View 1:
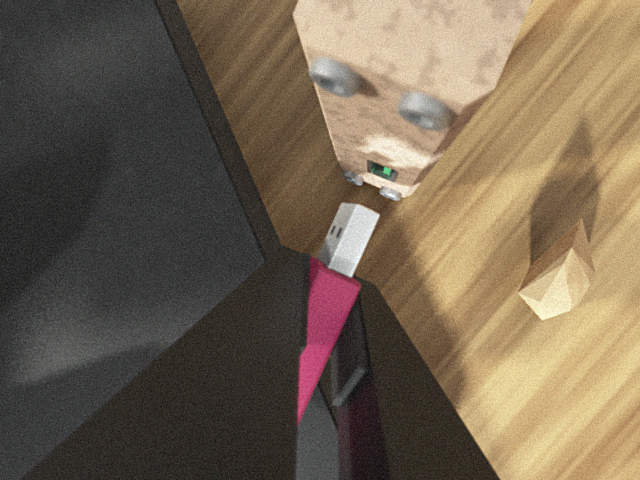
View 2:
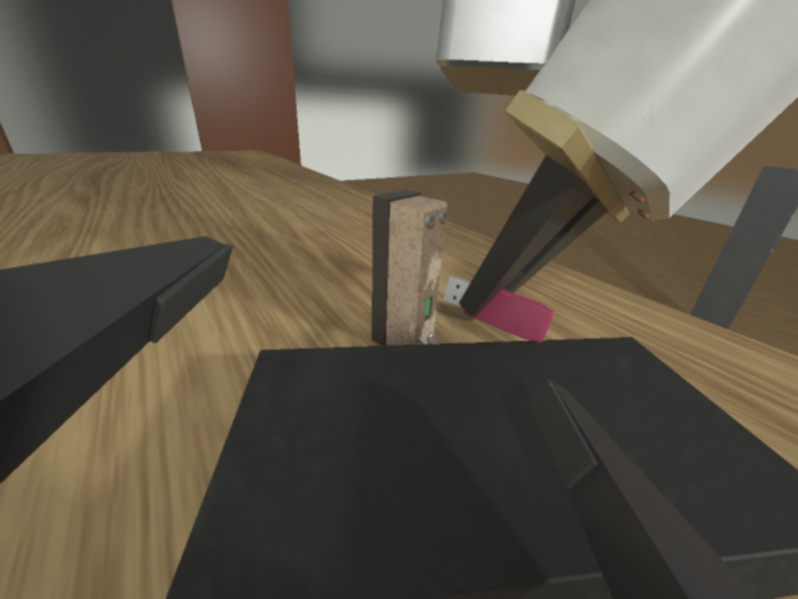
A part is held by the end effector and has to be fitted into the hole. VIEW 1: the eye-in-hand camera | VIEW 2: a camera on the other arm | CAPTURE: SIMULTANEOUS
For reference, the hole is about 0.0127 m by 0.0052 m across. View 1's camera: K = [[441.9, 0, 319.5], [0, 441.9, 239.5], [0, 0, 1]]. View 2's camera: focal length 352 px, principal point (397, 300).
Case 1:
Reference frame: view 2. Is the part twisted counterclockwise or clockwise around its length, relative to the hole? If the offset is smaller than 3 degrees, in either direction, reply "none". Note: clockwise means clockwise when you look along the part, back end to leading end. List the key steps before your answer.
Across its leading end, its midline runs from (444, 299) to (452, 276)
Matched to the hole, that would run from (447, 299) to (450, 276)
So it's rolled about 18° clockwise
=> clockwise

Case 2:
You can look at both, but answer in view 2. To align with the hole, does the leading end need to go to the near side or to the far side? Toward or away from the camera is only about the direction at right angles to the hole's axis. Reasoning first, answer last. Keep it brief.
View 2: leading end at (448, 288), hole at (428, 307)
View 1: leading end at (359, 207), hole at (381, 171)
Let g be the gap along the axis, d the offset away from view 2's camera, and s the offset downward in view 2
s ≈ -12.6 mm
In view 2 it looks 4.9 mm out along the axis: 0.88 g + 0.48 d + 0.02 s = 4.9
In view 1 it looks -1.1 mm across the axis (right is positive): 0.88 d - 0.48 s = -1.1
Solving: g = 10.3 mm, d = -8.1 mm
=> far side

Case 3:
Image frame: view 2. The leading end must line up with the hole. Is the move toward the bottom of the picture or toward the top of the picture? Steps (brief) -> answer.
Leading end at (448, 288), hole at (428, 307)
Gap along the axis ≈ 10.2 mm
Pushed straight in, it lands at (430, 281)
Its miss has a component of 25.2 px toward the top of the picture
Scale that way ≈ 2.0 px/mm
Offset = 25.2 / 2.0 = 12.6 mm
=> down
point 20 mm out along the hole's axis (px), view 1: (345, 257)
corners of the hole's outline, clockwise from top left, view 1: (370, 160), (395, 170), (391, 180), (370, 172)
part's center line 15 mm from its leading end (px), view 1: (325, 283)
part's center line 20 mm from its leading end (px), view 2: (486, 302)
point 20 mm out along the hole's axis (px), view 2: (462, 322)
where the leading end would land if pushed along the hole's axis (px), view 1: (382, 155)
